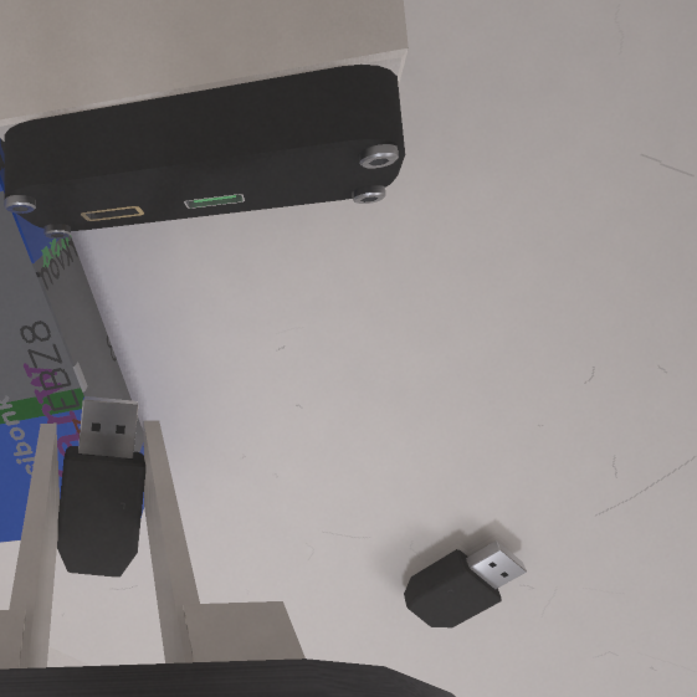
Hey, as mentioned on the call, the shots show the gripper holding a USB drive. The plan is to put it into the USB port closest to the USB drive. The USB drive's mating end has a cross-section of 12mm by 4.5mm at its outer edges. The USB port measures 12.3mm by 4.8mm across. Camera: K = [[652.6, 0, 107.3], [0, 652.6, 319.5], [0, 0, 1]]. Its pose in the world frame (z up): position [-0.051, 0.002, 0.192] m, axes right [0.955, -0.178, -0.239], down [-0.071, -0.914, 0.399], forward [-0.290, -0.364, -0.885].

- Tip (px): [110, 400]
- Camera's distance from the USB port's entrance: 15.8 cm
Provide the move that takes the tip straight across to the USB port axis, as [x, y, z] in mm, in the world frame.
[-0.4, -3.5, -5.7]
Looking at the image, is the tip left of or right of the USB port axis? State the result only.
Left
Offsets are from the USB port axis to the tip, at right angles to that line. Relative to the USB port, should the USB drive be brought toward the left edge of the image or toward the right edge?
It should be brought toward the right edge.
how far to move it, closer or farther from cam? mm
farther, 7 mm
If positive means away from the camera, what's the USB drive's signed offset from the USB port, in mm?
-7 mm
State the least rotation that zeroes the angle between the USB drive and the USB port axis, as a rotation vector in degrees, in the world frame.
[-10, 5, 9]
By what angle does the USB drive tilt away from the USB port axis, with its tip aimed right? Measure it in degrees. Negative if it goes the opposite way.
7
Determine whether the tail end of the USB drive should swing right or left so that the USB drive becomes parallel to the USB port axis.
Right
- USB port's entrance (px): [112, 213]
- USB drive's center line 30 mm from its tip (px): [97, 534]
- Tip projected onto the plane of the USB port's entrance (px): [105, 204]
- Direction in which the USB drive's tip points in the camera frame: [0.10, -0.99, -0.06]
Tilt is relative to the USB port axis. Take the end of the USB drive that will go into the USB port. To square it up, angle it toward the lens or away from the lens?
Away from the lens
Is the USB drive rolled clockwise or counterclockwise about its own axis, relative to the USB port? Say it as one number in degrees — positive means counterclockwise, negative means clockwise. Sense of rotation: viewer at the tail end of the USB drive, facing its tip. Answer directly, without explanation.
-18
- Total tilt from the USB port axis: 14°
